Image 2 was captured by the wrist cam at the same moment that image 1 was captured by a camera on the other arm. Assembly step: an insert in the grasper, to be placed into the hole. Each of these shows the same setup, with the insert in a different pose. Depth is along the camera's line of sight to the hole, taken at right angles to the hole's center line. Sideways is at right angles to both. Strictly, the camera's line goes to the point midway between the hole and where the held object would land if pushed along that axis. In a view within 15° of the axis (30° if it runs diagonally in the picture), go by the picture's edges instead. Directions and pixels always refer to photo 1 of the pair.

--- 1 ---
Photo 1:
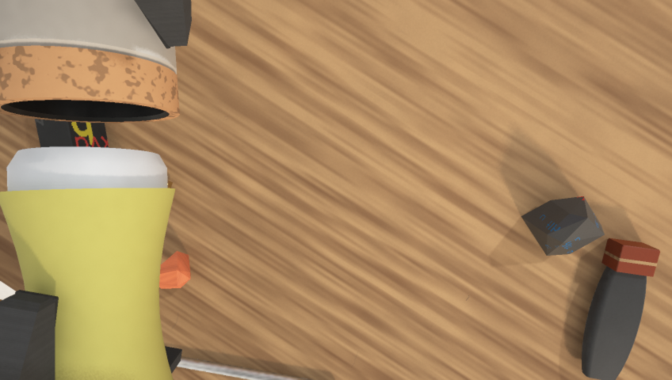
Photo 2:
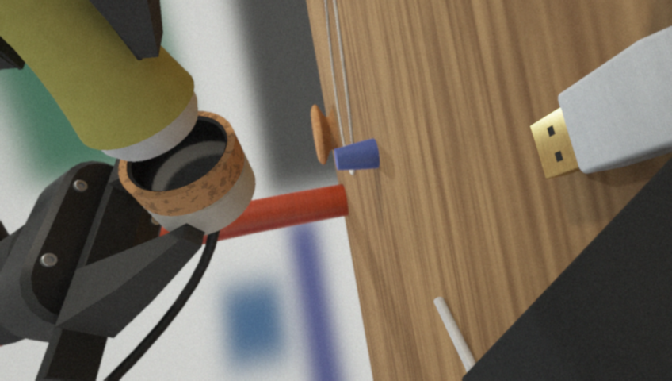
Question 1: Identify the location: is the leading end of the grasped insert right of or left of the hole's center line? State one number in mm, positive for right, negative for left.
-0.5

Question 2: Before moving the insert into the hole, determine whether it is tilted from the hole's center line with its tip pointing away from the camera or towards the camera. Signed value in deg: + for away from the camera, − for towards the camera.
4

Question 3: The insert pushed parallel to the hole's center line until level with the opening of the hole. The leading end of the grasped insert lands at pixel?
(91, 111)

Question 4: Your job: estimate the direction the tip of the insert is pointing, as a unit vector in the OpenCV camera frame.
[-0.04, -1.00, 0.01]

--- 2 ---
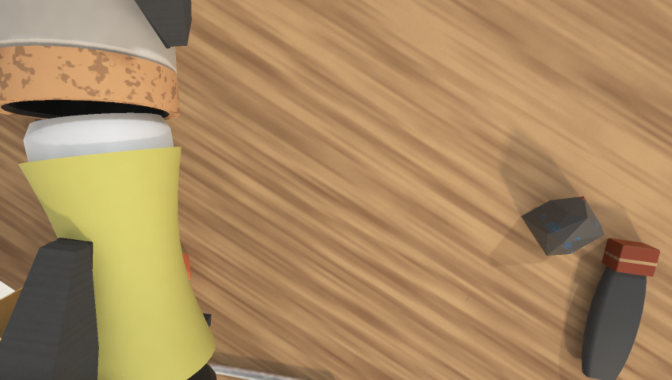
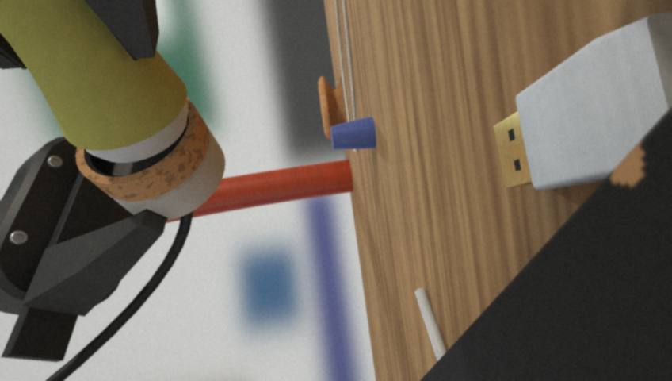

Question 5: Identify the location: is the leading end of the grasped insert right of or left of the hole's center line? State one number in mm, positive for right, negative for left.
1.3

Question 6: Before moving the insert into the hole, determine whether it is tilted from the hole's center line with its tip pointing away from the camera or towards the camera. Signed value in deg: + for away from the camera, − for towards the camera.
-1

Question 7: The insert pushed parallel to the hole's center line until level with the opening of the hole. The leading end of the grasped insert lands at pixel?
(100, 114)

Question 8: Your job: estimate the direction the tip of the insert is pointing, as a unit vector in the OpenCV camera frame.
[-0.12, -0.98, -0.13]

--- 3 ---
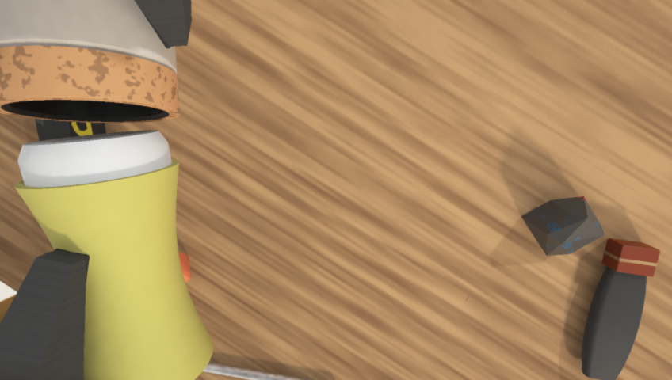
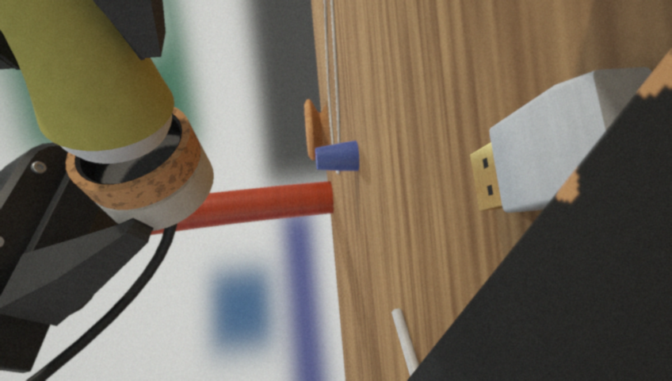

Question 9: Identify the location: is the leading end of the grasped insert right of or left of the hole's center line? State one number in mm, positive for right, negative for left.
0.1

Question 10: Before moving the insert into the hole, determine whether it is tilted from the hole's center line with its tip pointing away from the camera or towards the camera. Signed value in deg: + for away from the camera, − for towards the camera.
-8

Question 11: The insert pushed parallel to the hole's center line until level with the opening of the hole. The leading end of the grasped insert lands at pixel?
(94, 112)

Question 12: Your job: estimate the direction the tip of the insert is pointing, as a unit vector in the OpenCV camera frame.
[-0.07, -0.97, -0.25]

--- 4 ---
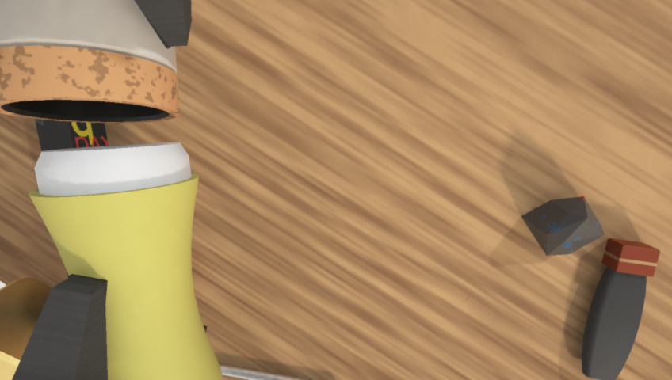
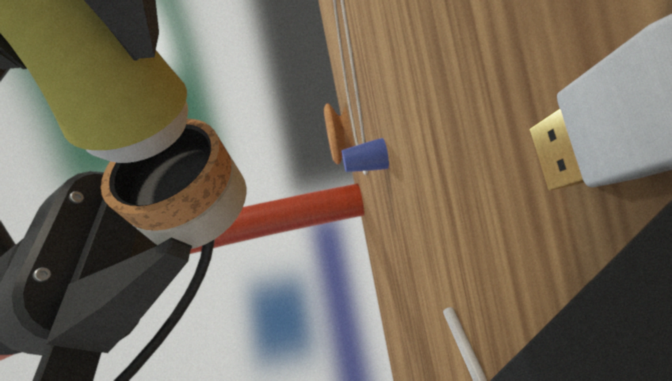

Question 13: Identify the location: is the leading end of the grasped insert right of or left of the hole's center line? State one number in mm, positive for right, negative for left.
3.9

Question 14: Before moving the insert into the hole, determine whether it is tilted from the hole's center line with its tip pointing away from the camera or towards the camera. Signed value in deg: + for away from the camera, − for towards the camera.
-6

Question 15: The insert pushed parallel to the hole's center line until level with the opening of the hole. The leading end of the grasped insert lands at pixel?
(113, 109)

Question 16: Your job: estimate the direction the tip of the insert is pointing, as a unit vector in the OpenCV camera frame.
[-0.05, -0.98, -0.18]

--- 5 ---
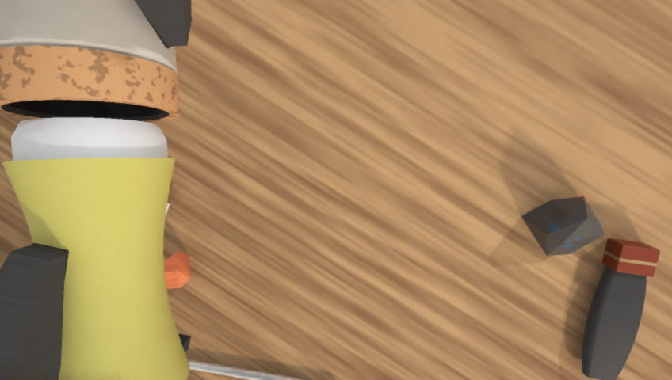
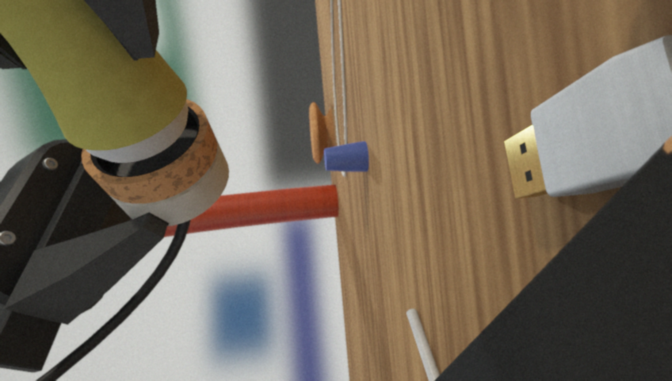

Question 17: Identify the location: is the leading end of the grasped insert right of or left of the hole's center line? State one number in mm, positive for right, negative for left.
0.0

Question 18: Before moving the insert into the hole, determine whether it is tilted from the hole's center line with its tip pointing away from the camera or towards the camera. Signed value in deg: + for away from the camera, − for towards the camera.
0

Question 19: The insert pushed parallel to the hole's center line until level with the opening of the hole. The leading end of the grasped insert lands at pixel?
(94, 112)

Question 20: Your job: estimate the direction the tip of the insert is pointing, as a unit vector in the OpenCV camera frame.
[-0.04, -1.00, -0.06]

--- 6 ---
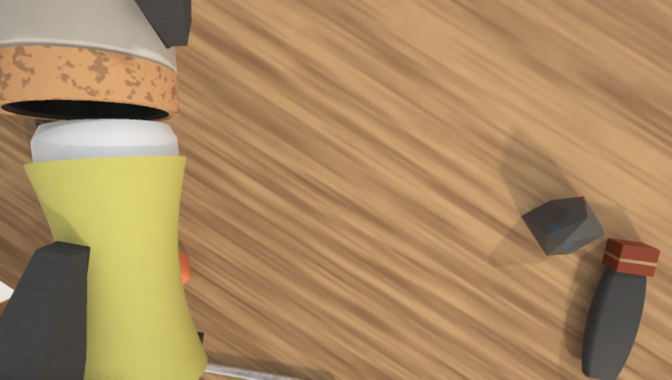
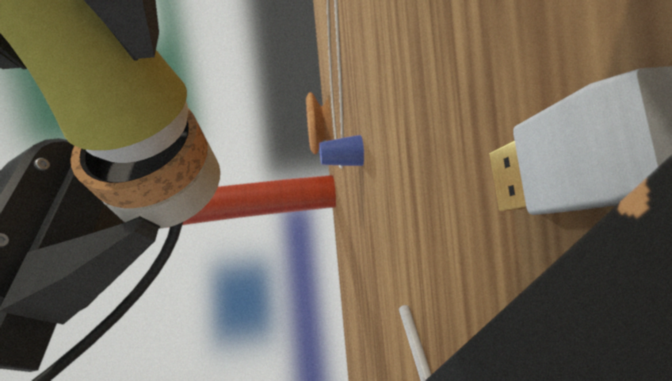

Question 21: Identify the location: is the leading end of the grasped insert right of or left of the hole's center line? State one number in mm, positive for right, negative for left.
2.8

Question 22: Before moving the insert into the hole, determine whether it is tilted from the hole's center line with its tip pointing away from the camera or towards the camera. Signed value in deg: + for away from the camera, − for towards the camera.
1

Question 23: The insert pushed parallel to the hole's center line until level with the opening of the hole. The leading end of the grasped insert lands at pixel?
(107, 114)

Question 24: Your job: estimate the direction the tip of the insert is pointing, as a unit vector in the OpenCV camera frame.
[-0.08, -0.99, -0.06]
